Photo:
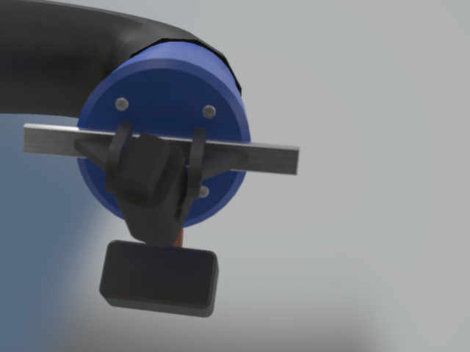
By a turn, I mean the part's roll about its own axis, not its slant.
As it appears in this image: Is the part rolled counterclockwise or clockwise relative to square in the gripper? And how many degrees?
clockwise, 17°
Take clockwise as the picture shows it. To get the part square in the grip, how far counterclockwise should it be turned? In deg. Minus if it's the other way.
17
